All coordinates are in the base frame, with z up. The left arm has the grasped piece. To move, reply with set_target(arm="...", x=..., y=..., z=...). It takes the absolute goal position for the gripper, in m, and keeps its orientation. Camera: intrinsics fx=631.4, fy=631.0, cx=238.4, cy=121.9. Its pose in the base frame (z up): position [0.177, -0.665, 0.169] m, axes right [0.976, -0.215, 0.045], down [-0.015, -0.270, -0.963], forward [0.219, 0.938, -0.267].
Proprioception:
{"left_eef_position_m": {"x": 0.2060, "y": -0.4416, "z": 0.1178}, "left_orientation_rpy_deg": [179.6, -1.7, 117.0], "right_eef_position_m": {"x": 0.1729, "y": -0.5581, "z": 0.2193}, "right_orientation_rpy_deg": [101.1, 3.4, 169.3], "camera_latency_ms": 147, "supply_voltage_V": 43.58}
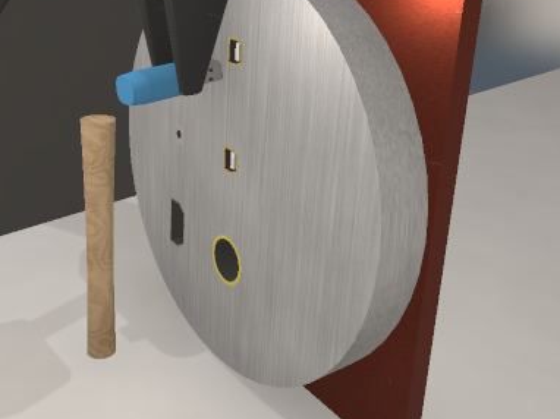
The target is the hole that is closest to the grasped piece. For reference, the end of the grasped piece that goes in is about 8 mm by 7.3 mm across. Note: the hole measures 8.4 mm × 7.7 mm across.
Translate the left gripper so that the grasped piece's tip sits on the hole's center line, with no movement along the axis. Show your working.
Now at {"x": 0.2060, "y": -0.4416, "z": 0.1178}
Move by {"x": 0.0041, "y": -0.0099, "z": 0.0085}
x: 0.2060 + 0.0041 = 0.2101
y: -0.4416 - 0.0099 = -0.4515
z: 0.1178 + 0.0085 = 0.1263
Answer: set_target(arm="left", x=0.2101, y=-0.4515, z=0.1263)
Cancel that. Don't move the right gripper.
set_target(arm="right", x=0.1729, y=-0.5581, z=0.2193)
